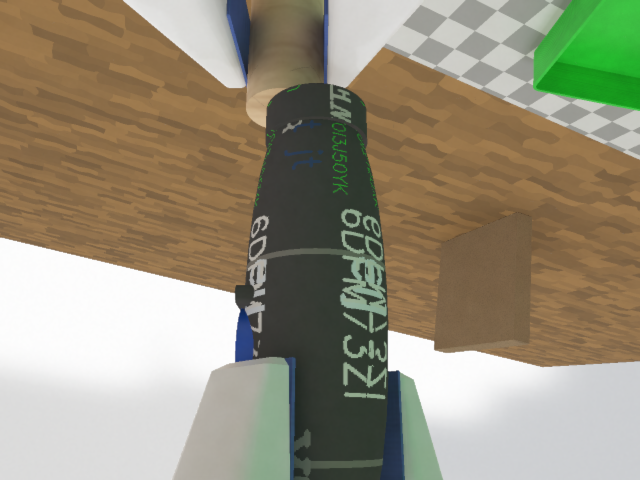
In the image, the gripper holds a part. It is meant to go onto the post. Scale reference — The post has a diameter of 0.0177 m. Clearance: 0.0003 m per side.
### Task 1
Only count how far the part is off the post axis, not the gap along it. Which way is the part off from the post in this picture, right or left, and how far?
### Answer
Right, 7.1 mm
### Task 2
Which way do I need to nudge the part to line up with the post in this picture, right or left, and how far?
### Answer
Left, 7.1 mm
